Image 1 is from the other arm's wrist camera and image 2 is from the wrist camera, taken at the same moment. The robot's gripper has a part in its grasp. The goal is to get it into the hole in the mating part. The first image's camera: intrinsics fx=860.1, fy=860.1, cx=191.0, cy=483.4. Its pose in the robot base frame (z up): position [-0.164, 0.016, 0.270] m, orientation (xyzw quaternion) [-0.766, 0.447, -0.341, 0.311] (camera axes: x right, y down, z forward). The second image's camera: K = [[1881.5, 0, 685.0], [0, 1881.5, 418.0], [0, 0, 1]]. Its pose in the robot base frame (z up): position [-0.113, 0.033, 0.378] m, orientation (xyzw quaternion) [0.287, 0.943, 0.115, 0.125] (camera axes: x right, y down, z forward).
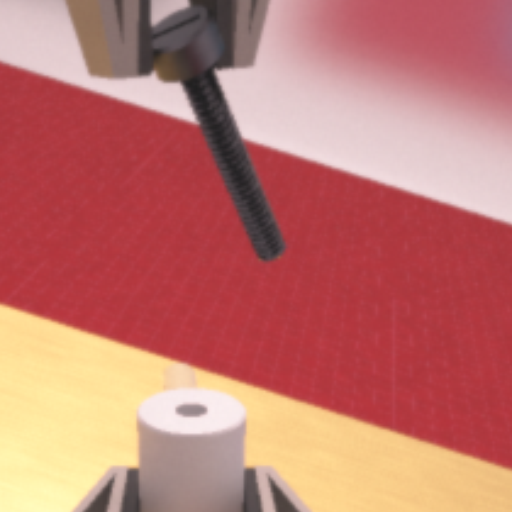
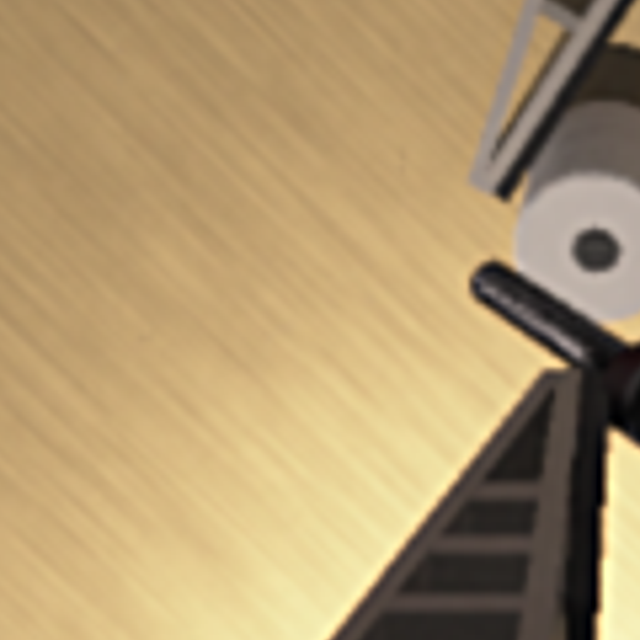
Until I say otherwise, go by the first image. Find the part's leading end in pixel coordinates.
x=271, y=251

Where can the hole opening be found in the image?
x=191, y=410

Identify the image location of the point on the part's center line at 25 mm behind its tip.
x=194, y=70

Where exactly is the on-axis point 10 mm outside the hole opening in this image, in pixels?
x=191, y=343

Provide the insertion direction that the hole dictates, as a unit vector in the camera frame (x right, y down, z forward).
[0.00, 0.86, 0.51]

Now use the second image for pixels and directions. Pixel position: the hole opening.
x=595, y=250

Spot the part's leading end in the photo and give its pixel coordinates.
x=490, y=281

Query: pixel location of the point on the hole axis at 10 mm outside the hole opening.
x=589, y=296

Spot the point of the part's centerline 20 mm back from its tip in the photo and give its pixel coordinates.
x=605, y=360

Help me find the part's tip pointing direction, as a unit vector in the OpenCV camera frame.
[-0.50, -0.34, 0.79]

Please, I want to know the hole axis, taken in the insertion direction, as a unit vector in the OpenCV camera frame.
[0.02, -0.49, 0.87]

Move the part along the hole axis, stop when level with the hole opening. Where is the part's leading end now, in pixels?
x=516, y=174

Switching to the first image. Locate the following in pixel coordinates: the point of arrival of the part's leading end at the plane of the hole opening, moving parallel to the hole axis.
x=264, y=418

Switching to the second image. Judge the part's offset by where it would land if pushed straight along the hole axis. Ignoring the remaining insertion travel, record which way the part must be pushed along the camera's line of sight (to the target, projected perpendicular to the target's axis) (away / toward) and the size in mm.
Away, 6 mm

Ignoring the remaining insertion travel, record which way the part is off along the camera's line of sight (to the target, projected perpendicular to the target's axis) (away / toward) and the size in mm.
Toward, 6 mm

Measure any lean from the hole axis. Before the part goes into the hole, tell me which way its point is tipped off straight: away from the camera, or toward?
Away

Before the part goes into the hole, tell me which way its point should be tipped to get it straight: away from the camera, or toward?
Toward
